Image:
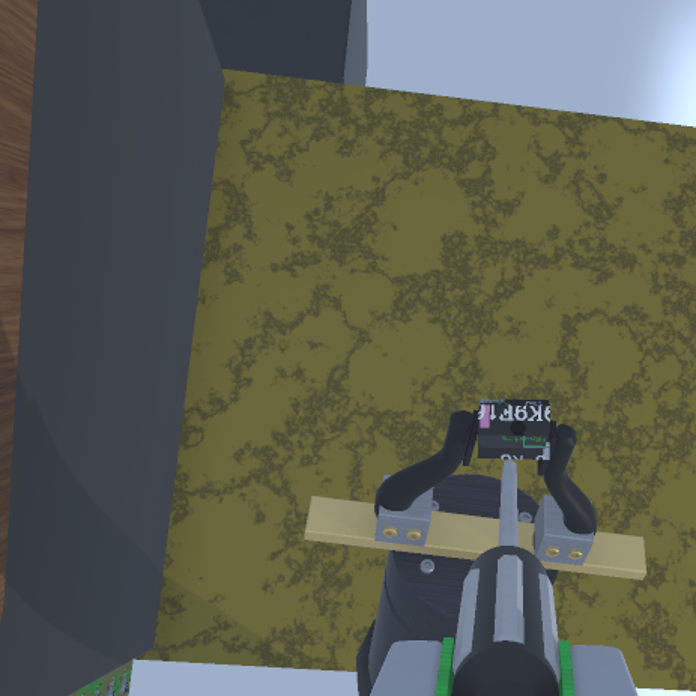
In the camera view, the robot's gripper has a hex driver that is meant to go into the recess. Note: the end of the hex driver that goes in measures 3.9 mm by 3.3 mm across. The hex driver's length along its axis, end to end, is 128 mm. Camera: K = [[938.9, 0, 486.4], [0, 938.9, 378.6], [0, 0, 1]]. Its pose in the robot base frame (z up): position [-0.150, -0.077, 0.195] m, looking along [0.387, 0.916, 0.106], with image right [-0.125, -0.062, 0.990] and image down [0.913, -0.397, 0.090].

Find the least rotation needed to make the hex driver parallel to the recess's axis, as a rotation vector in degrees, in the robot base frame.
[1, 0, -4]
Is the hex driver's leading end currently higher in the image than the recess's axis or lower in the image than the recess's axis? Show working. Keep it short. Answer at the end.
Tip at (509, 465), recess at (517, 427)
Gap along the axis ≈ 20.5 mm
Pushed straight in, it lands at (509, 452)
Its miss has a component of 25.1 px toward the bottom of the picture
Scale that way ≈ 3.47 px/mm
Offset = 25.1 / 3.47 = 7.2 mm
So: Lower
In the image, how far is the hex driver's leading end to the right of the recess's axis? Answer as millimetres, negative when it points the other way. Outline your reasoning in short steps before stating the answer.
Tip at (509, 465), recess at (517, 427)
Gap along the axis ≈ 20.5 mm
Pushed straight in, it lands at (509, 452)
Its miss has a component of 7.6 px left
Scale that way ≈ 3.51 px/mm
Offset = 7.6 / 3.51 = 2.2 mm
So: -2.2
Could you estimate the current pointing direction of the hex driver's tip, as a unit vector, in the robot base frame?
[0.24, 0.96, 0.12]
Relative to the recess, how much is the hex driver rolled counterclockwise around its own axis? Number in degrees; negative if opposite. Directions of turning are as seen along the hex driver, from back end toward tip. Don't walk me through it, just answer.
19
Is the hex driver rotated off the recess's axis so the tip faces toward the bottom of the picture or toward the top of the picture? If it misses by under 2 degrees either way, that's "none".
Up
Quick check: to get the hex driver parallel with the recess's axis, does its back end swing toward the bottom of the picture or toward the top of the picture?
Up
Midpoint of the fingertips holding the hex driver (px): (505, 662)
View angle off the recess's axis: 8 degrees
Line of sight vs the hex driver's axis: 14 degrees
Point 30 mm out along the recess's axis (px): (518, 444)
